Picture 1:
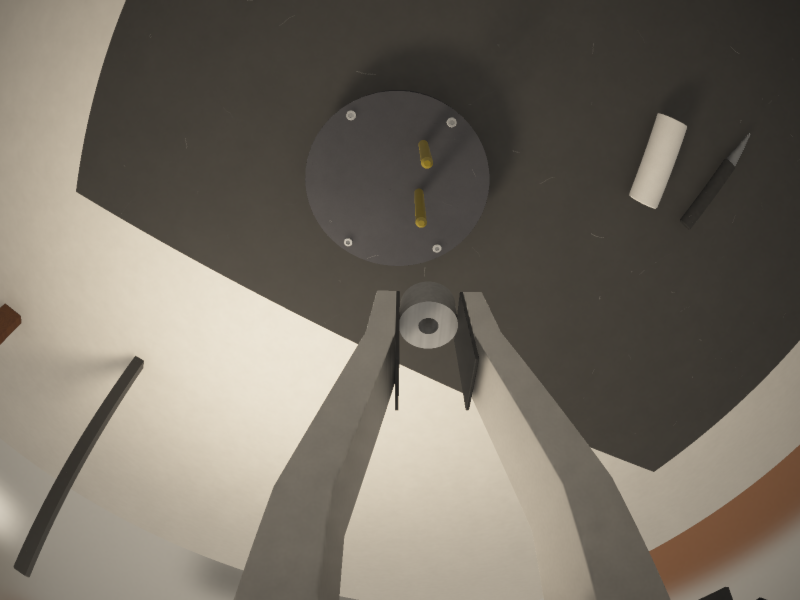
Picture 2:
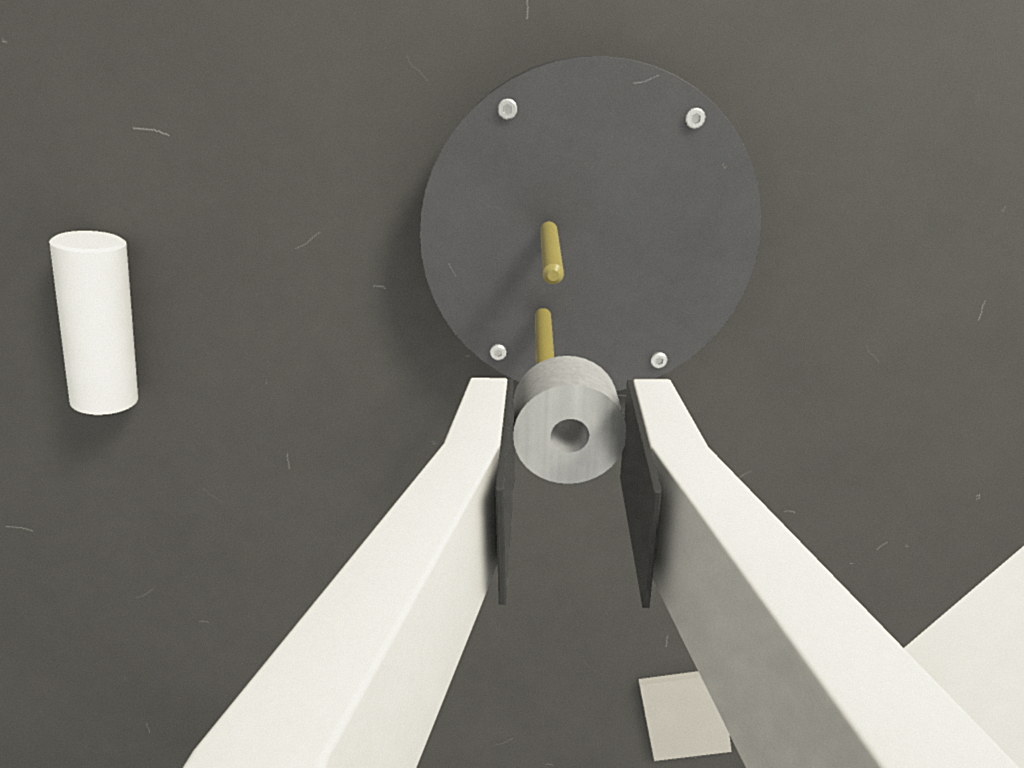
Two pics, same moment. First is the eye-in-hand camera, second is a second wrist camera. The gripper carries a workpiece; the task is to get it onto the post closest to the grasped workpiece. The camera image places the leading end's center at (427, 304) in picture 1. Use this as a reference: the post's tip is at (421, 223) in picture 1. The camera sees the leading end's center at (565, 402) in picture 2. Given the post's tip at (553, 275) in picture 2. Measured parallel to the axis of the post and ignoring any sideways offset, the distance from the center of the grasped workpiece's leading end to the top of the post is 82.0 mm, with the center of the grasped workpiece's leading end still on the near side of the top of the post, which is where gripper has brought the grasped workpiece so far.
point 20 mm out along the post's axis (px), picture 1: (422, 237)
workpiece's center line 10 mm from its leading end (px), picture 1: (428, 320)
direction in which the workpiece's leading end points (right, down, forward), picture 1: [0.04, -0.56, 0.83]
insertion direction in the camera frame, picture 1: [0.02, -0.55, 0.84]
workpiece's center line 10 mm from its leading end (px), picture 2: (568, 427)
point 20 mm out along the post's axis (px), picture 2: (555, 297)
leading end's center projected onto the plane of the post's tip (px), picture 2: (552, 277)
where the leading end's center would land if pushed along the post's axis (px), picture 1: (421, 222)

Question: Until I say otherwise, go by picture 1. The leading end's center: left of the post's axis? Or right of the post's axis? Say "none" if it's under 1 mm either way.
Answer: none

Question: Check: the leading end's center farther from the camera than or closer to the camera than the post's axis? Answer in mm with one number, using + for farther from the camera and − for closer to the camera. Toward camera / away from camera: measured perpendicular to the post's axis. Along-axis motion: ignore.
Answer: -1

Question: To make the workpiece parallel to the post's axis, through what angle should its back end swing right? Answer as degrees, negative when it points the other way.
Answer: 1

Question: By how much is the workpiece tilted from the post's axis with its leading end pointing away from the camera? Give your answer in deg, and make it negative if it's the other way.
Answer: 0
